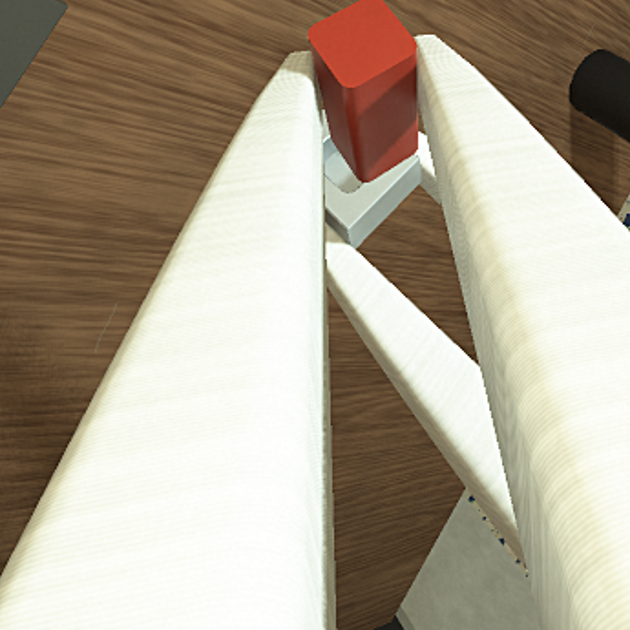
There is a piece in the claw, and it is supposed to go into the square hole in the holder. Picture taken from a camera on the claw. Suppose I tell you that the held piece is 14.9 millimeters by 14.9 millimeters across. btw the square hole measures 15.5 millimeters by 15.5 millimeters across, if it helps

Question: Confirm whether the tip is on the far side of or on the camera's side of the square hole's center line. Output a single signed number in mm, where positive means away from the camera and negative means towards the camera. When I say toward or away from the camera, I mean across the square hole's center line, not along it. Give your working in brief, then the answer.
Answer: Tip at (374, 140), square hole at (349, 154)
Gap along the axis ≈ 31.8 mm
Pushed straight in, it lands at (381, 198)
Its miss has a component of 48.4 px towards the camera
Scale that way ≈ 3.72 px/mm
Offset = 48.4 / 3.72 = 13.0 mm
So: -13.0
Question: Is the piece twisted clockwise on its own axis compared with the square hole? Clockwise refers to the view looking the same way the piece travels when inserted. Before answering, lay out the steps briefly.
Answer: Across its tip, its midline runs from (344, 159) to (403, 122)
Matched to the square hole, that would run from (348, 164) to (398, 117)
So it's rolled about 13° clockwise
So: yes
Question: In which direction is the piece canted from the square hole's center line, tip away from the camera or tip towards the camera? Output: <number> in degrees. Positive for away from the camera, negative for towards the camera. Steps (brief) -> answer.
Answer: Tip at (374, 140)
30 mm back along its center line: (365, 65)
If it were straight, that would be at (365, 65)
The difference has a component of 0.0 px away from the camera
At about 4.72 px/mm, that's 0.0 / 4.72 = 0.0 mm
Its rear end leans asin(0.0 / 30) = 0° that way
So: 0
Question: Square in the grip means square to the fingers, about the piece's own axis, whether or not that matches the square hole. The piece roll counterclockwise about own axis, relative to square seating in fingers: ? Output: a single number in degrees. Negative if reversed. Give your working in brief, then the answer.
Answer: Across its tip, its midline runs from (344, 159) to (403, 122)
Square in the fingers, that would run from (339, 145) to (408, 135)
So it's rolled about 25° counterclockwise
So: 25
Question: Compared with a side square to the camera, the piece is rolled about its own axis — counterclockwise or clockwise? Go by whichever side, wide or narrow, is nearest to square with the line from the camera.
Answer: counterclockwise
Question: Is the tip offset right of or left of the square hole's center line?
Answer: right
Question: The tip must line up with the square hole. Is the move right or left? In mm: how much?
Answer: left, 6.1 mm
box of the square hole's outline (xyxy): [307, 116, 392, 196]
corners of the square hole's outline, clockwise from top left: (307, 156), (351, 116), (392, 153), (348, 196)
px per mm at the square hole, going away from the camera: 3.6
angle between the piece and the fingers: 62°
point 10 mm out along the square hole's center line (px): (346, 137)
